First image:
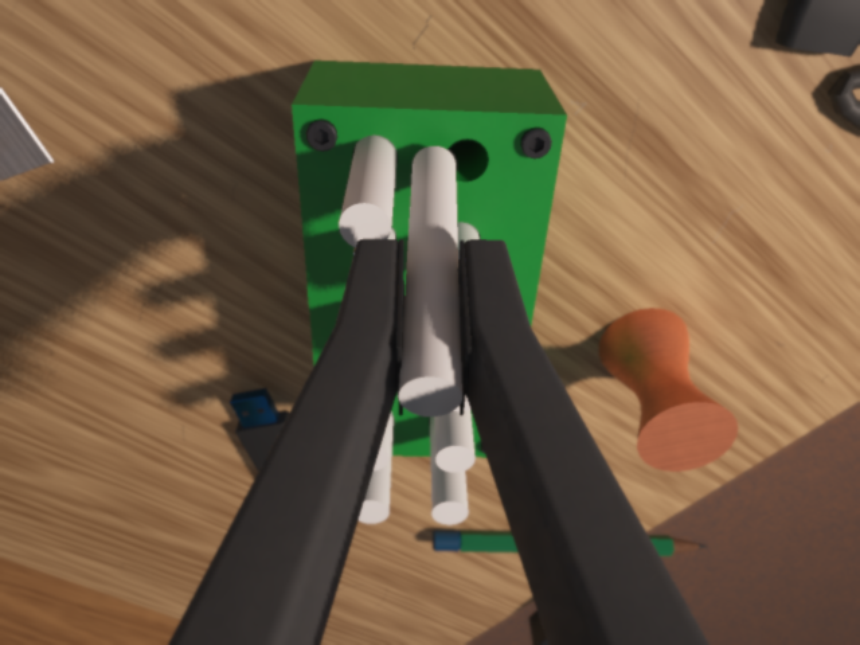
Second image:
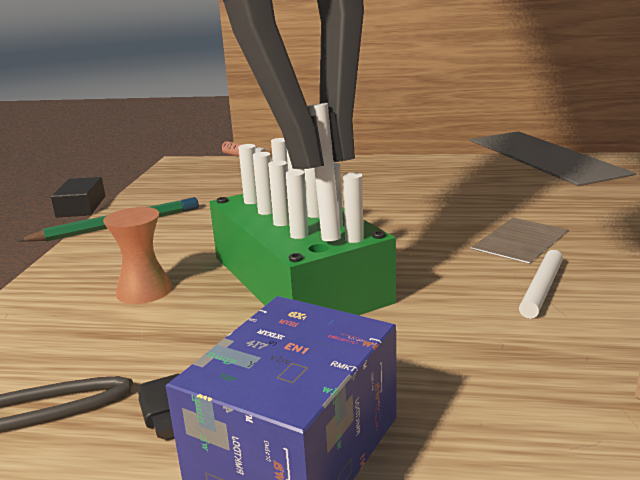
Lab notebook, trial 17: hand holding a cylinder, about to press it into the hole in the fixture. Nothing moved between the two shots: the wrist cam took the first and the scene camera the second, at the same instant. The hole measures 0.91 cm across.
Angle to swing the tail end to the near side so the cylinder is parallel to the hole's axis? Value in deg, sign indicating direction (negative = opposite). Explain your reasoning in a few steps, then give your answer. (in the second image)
If it were straight, the cylinder would be seen about 66° from end-on
It's seen about 75° from end-on
Its tail end leans 75 - 66 = 9° to the far side, so its tip points to the near side
Final answer: 9
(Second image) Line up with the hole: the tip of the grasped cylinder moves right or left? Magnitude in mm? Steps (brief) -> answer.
Tip at (331, 238), hole at (318, 248)
Gap along the axis ≈ 3.1 mm
Pushed straight in, it lands at (331, 244)
Its miss has a component of 13.2 px right
Scale that way ≈ 2.26 px/mm
Offset = 13.2 / 2.26 = 5.8 mm
Final answer: left, 5.8 mm
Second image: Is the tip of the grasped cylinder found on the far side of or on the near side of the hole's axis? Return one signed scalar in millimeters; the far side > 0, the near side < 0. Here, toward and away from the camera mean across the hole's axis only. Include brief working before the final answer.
The second image: tip at (331, 238), hole at (318, 248)
The first image: tip at (434, 165), hole at (466, 160)
Let g be the gap along the axis, d the offset away from the second image's camera, and s the offset to the right in the second image
s ≈ 5.8 mm
In the second image it looks 4.1 mm out along the axis: 0.91 g + 0.41 d = 4.1
In the first image it looks -6.4 mm across the axis (right is positive): -0.66 d - 0.75 s = -6.4
Solving: g = 3.1 mm, d = 3.1 mm
Final answer: 3.1
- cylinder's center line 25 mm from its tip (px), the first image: (432, 243)
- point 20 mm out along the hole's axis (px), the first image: (473, 204)
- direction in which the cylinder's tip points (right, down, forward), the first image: [0.01, -0.70, 0.71]
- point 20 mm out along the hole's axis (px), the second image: (316, 205)
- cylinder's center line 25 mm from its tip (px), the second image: (325, 182)
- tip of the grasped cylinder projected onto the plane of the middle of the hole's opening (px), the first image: (433, 159)
